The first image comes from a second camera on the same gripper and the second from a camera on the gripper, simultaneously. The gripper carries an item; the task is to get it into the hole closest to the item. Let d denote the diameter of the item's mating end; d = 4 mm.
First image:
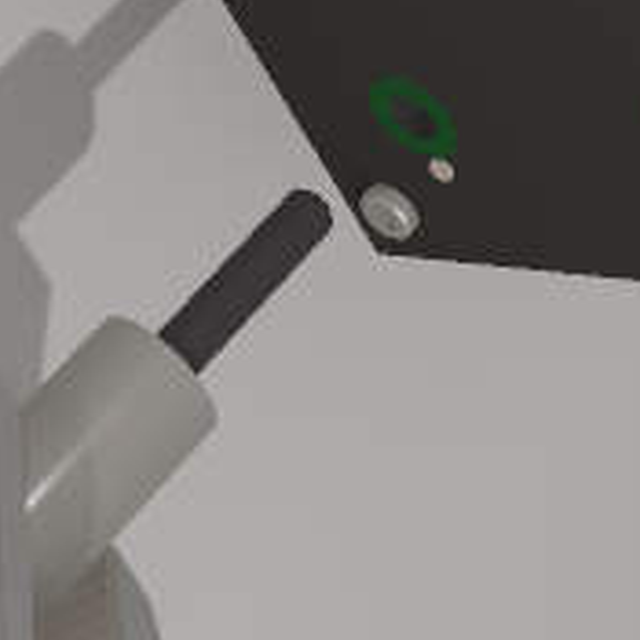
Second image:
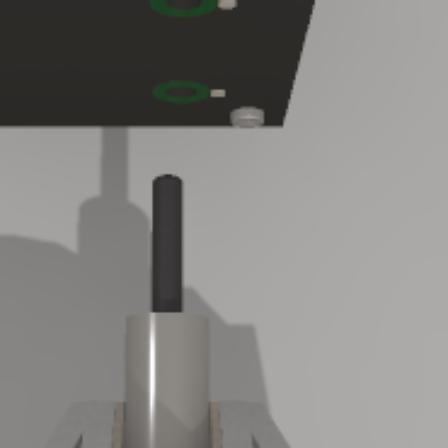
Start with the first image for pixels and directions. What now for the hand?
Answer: Swing the item's back end 3 degrees closer to the camera, pivoting on its tip. Move the item 1.2 mm right and 1.5 mm farther from the camera. Then slide it straight in.
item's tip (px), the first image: (316, 204)
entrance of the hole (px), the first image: (413, 118)
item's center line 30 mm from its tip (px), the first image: (43, 498)
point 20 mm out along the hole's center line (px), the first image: (261, 295)
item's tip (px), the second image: (167, 177)
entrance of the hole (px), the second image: (181, 91)
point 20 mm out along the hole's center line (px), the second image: (182, 237)
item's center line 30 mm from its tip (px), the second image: (167, 419)
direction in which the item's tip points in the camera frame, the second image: [0.00, -0.93, 0.37]
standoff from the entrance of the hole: 12.2 mm
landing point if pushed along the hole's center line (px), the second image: (167, 90)
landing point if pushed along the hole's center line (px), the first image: (407, 99)

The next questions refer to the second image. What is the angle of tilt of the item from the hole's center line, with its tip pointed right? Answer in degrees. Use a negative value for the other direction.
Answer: 0
